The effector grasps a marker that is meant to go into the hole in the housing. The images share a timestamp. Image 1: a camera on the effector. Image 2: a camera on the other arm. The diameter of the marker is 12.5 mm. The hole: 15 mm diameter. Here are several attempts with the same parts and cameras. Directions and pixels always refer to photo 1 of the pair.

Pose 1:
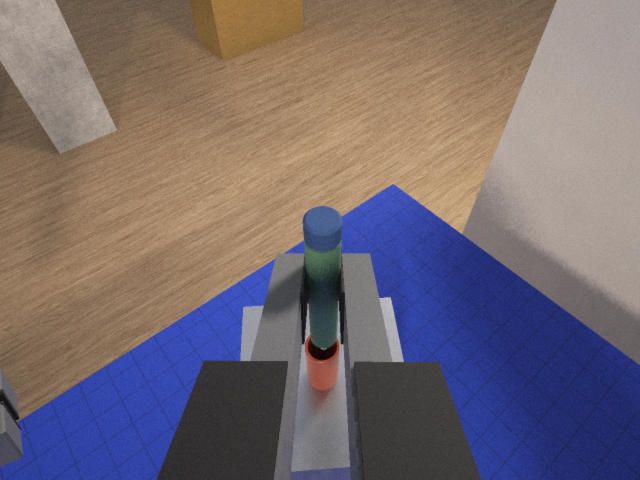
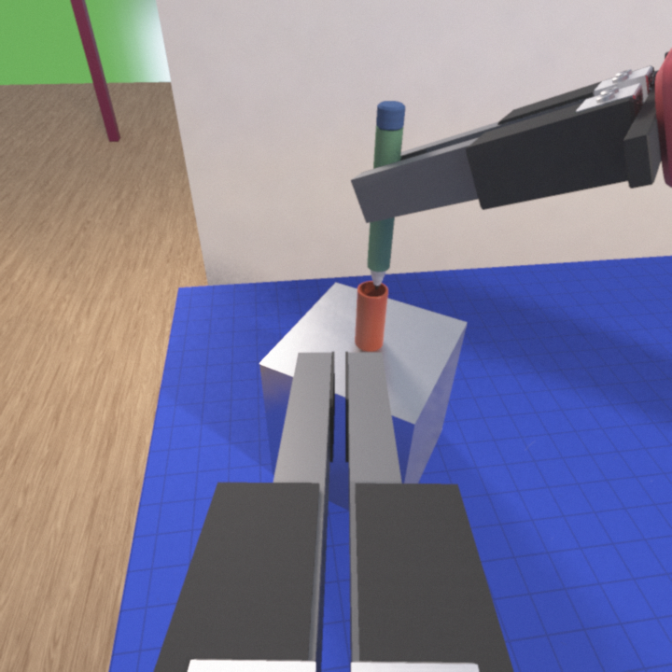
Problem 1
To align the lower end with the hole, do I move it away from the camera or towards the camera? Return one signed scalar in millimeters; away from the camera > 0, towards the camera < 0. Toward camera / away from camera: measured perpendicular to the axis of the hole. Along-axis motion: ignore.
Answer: 1.9

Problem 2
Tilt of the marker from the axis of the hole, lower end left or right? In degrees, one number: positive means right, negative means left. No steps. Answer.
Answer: 0
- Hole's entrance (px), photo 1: [322, 345]
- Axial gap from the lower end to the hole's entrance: 0.1 mm

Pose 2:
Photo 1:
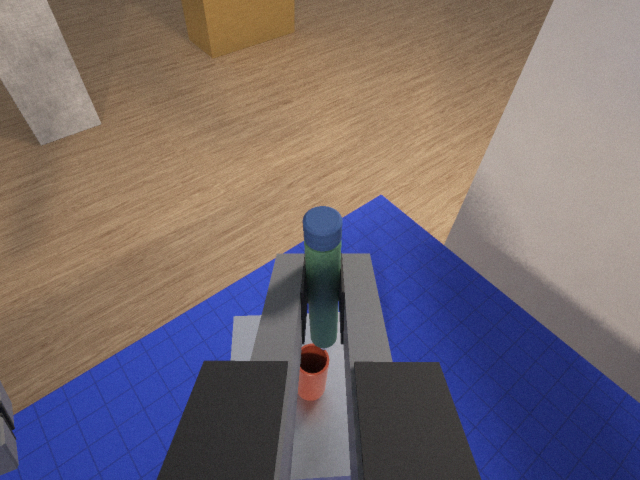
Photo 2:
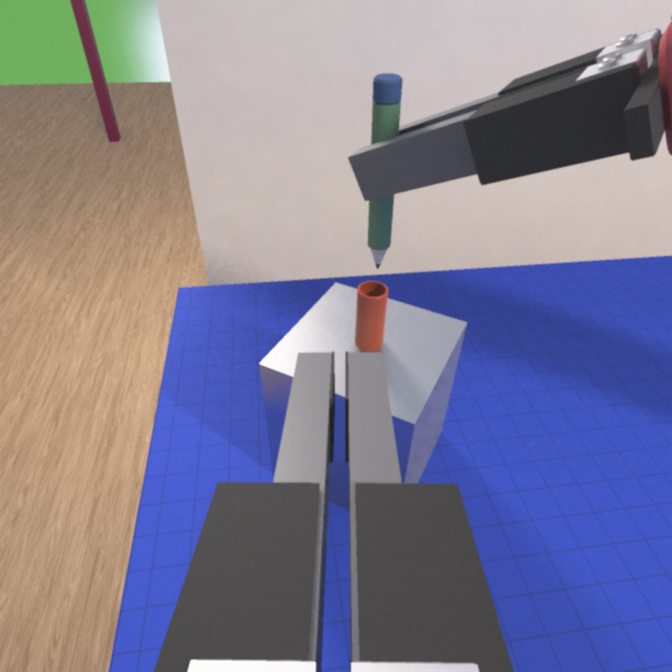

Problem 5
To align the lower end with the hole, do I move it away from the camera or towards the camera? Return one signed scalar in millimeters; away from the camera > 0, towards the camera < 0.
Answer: -1.0

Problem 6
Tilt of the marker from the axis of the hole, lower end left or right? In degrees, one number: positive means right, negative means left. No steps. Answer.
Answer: 3
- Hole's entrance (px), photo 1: [312, 359]
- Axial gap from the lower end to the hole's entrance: 10.9 mm

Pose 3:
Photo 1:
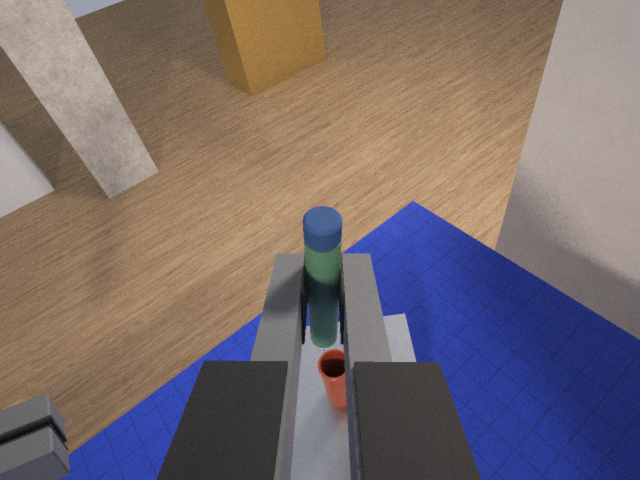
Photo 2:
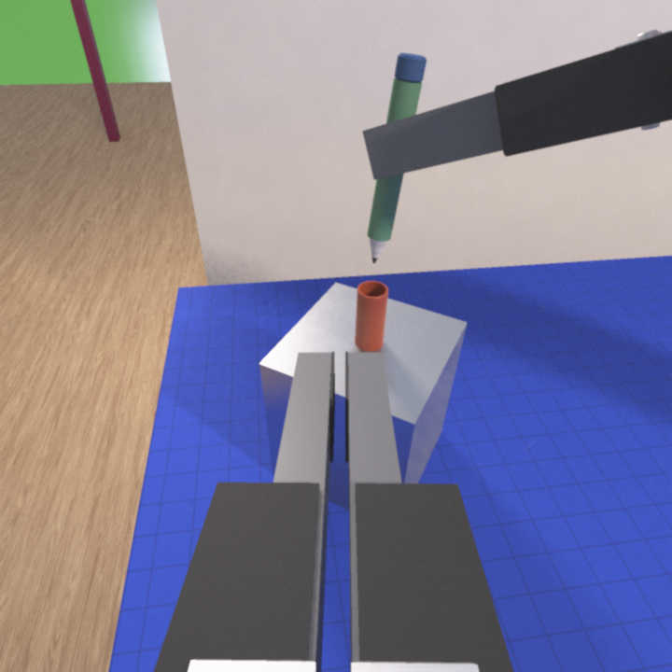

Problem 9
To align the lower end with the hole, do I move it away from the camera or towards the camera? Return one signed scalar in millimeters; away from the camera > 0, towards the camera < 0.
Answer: 0.2

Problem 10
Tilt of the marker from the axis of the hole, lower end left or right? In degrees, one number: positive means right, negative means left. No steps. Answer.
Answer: -6
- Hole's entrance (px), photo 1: [334, 363]
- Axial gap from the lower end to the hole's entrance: 19.0 mm
